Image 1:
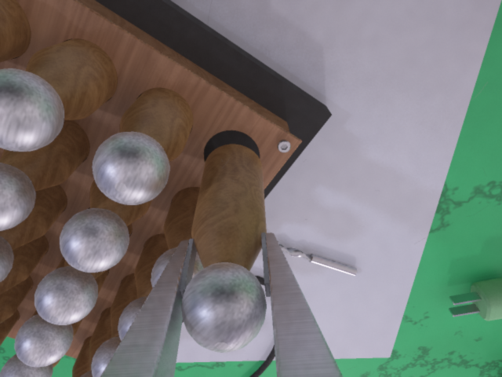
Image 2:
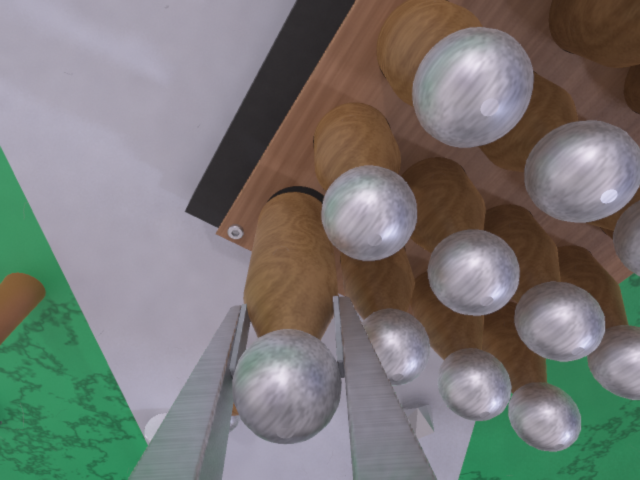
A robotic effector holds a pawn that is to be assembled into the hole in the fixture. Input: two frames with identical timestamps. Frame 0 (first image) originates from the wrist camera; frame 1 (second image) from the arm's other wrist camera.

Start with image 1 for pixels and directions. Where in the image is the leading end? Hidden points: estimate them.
[233, 169]

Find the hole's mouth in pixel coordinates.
[231, 156]

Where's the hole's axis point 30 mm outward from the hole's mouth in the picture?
[228, 194]

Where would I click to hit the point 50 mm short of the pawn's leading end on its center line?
[227, 261]

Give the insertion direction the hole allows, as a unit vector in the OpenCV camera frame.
[0.00, -0.53, 0.85]

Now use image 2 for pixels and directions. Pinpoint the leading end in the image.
[294, 224]

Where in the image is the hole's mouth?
[298, 217]

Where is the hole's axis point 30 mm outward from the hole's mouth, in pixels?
[296, 272]

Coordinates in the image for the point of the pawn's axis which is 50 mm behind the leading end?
[289, 331]

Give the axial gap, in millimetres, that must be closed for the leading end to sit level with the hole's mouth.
8 mm

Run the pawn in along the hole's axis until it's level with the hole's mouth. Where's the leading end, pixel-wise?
[295, 212]

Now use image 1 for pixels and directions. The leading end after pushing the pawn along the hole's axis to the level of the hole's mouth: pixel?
[234, 160]

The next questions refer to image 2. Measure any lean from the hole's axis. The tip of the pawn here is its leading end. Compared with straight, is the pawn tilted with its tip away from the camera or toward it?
It's tilted with its tip away from the camera.

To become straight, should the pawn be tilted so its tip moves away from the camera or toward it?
It should be tilted so its tip moves toward the camera.

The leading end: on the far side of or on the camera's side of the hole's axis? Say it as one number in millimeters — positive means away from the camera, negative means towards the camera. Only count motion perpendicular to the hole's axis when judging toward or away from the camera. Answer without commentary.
-2
